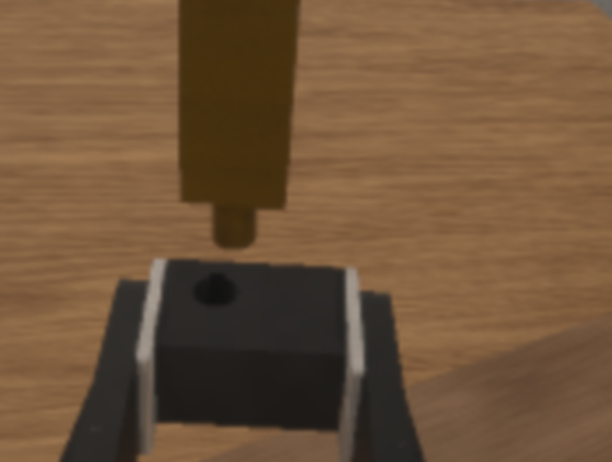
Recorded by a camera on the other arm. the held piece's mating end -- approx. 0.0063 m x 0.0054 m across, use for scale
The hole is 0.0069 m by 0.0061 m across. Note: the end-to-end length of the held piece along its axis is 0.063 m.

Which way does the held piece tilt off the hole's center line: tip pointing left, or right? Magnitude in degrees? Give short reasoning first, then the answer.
Tip at (233, 237)
20 mm back along its center line: (238, 87)
If it were straight, that would be at (238, 87)
The difference has a component of 0.0 px left
At about 9.45 px/mm, that's 0.0 / 9.45 = 0.0 mm
Its back end leans asin(0.0 / 20) = 0° that way
Answer: 0 degrees
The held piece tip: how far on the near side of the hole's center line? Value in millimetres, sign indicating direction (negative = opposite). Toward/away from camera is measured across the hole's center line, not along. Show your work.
Tip at (233, 237), hole at (215, 291)
Gap along the axis ≈ 14.0 mm
Pushed straight in, it lands at (230, 325)
Its miss has a component of 33.1 px to the near side
Scale that way ≈ 5.15 px/mm
Offset = 33.1 / 5.15 = 6.4 mm
Answer: 6.4
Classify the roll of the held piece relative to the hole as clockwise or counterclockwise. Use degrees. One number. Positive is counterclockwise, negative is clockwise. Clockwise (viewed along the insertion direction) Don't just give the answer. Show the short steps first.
Across its tip, its midline runs from (211, 235) to (256, 239)
Matched to the hole, that would run from (210, 236) to (256, 238)
So it's rolled about 2° clockwise
Answer: -2
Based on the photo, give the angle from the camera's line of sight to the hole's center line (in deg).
50 degrees
